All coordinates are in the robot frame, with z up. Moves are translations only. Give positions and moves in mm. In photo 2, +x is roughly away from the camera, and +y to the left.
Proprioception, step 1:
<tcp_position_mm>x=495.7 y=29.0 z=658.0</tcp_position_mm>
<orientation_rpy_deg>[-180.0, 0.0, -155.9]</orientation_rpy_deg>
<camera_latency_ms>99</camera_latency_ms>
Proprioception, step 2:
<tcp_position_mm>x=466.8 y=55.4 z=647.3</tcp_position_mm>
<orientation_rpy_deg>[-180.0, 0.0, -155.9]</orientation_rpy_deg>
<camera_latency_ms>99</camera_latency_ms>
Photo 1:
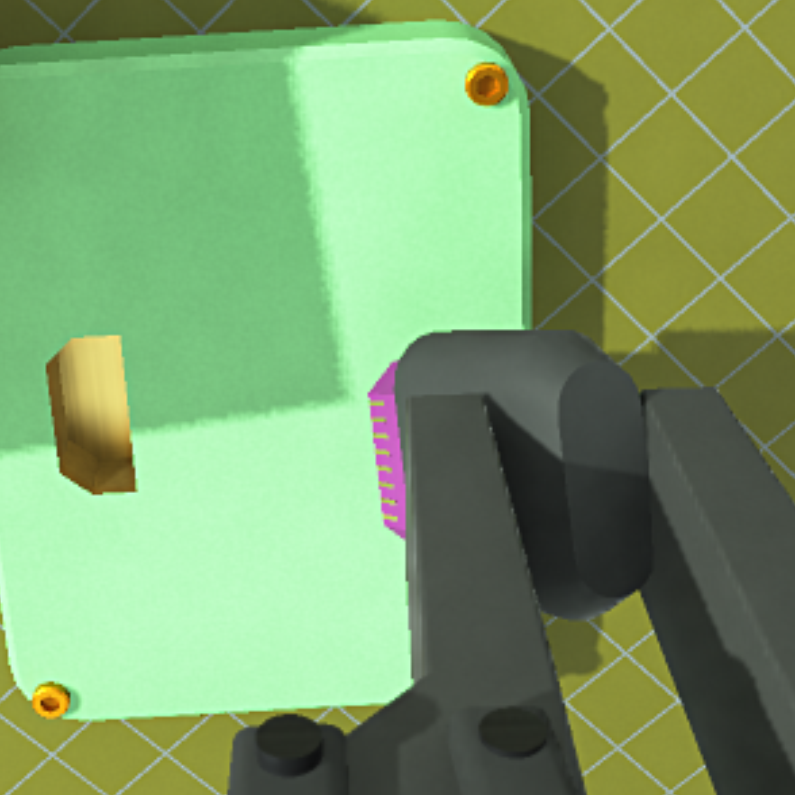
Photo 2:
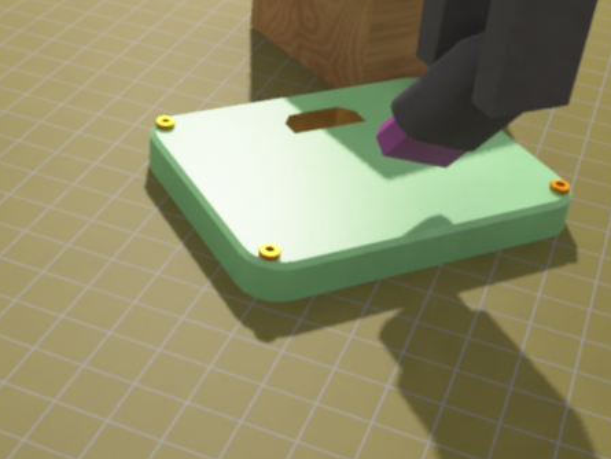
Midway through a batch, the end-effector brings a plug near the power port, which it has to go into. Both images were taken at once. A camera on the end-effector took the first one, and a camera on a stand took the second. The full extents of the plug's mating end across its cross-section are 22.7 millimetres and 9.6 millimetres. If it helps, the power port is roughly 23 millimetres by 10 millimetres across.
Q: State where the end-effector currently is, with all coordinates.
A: x=466.8 y=55.4 z=647.3
